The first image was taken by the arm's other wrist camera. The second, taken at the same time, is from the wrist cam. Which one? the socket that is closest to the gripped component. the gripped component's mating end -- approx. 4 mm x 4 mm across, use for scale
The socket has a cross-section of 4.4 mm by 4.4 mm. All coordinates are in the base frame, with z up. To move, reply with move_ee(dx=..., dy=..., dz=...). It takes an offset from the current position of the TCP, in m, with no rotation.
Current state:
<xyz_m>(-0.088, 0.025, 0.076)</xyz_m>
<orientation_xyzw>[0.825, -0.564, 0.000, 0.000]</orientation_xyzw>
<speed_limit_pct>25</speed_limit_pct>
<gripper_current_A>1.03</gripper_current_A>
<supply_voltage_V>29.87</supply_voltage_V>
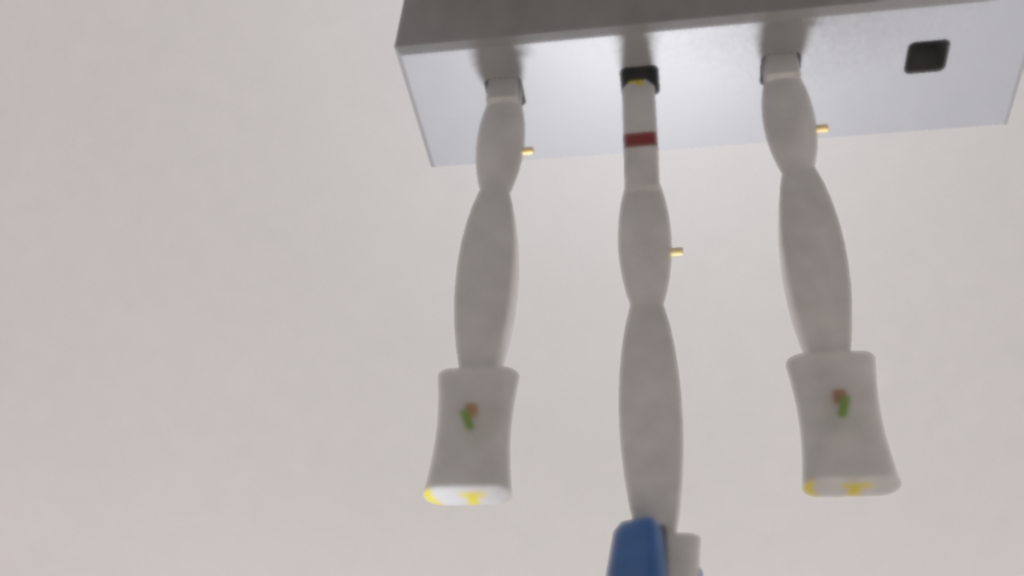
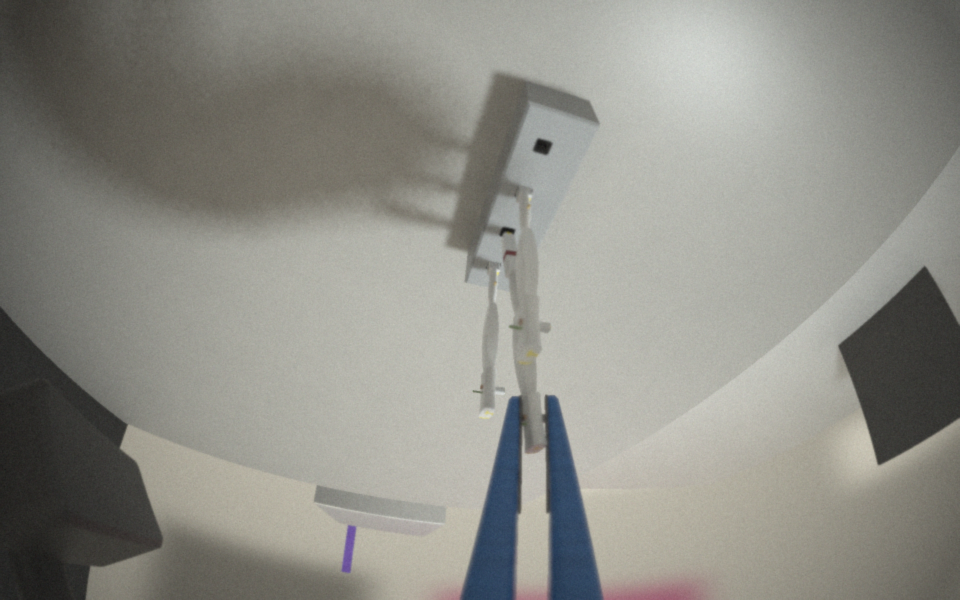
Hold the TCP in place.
move_ee(dx=0.000, dy=0.000, dz=0.000)
